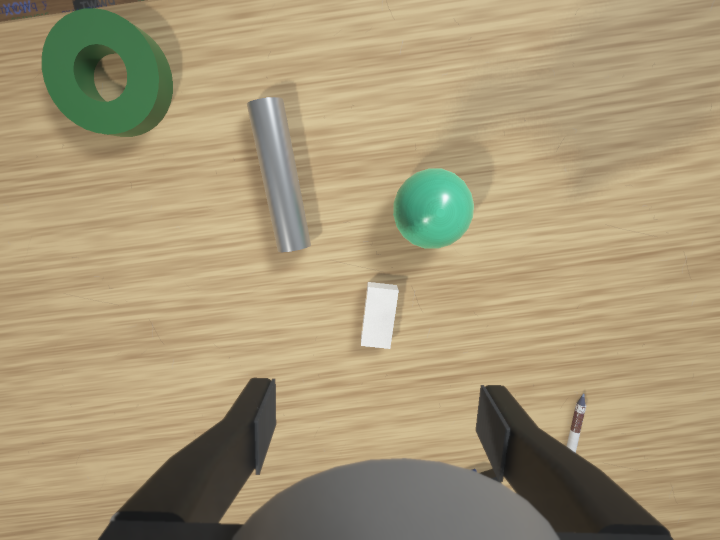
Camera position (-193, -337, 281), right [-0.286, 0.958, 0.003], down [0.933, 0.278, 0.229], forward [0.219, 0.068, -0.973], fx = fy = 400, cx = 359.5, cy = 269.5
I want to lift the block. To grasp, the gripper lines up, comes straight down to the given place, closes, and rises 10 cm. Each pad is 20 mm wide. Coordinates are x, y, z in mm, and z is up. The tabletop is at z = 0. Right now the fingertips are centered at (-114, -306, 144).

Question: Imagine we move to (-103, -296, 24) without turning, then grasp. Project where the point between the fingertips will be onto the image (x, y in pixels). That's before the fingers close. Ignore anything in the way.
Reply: (378, 323)

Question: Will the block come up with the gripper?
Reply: No

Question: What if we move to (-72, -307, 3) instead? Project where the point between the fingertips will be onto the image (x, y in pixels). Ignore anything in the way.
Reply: (350, 347)
